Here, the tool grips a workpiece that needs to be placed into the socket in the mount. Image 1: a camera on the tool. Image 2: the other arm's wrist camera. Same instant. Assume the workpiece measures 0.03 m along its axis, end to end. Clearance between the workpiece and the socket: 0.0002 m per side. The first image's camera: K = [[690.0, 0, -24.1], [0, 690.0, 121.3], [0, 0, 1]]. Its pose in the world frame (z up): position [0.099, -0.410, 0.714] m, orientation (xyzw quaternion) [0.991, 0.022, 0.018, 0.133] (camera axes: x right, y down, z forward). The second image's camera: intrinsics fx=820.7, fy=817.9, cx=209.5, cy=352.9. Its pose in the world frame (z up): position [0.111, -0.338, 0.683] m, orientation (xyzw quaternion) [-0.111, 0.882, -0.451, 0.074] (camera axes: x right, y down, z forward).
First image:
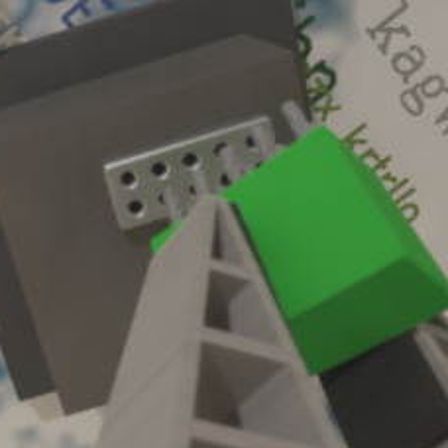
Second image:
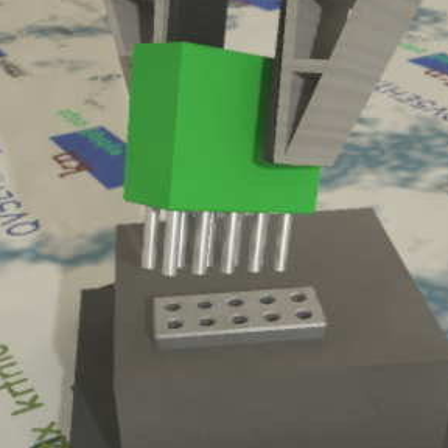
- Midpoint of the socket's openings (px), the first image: [195, 175]
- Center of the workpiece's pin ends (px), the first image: [237, 161]
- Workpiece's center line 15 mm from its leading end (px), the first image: [272, 240]
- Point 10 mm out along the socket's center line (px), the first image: [218, 199]
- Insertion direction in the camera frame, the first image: [-0.03, -0.26, 0.96]
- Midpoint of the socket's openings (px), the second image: [237, 309]
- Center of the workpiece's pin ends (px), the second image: [216, 268]
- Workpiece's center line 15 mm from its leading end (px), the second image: [226, 164]
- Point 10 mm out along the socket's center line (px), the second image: [236, 254]
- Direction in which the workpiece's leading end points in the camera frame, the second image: [-0.09, 0.96, 0.26]
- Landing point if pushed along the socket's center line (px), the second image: [217, 329]
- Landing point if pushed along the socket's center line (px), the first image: [210, 139]
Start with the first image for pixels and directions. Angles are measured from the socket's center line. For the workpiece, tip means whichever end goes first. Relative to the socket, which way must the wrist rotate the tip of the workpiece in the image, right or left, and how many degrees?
Left, 3 degrees
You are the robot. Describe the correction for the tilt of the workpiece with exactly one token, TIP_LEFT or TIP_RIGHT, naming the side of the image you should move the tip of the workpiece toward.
TIP_LEFT
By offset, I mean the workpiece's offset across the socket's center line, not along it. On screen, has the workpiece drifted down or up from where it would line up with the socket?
Up
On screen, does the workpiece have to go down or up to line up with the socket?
Down
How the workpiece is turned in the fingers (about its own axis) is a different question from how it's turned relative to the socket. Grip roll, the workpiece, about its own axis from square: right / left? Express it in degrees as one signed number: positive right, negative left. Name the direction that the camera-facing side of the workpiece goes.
19
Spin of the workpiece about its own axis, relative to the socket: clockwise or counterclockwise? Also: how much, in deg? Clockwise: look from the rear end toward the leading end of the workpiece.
32° counterclockwise
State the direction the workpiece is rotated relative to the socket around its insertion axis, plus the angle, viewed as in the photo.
counterclockwise, 32°
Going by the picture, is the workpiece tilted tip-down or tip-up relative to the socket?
tip-up
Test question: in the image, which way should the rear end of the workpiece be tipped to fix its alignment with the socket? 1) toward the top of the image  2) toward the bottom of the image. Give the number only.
1
